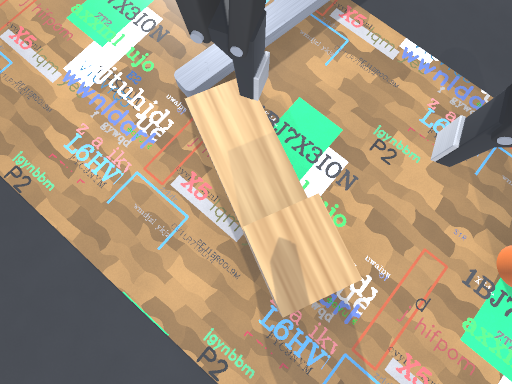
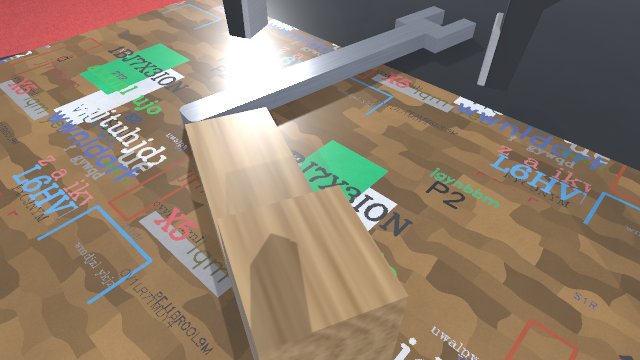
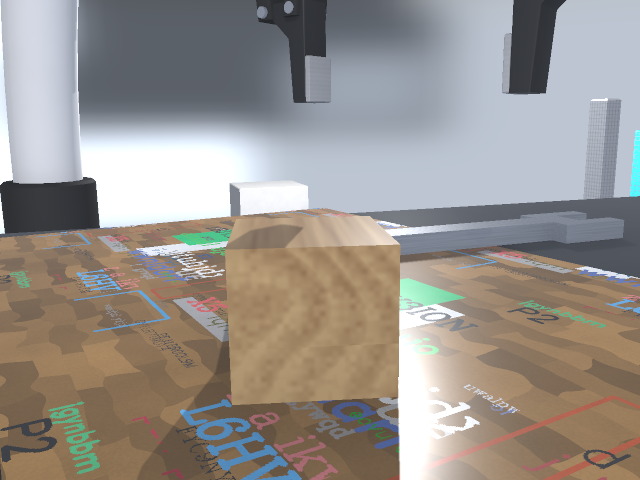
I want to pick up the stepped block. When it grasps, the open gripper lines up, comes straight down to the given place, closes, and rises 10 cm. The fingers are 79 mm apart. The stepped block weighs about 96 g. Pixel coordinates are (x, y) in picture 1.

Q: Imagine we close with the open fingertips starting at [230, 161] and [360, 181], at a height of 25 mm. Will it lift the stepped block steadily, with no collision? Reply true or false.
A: false
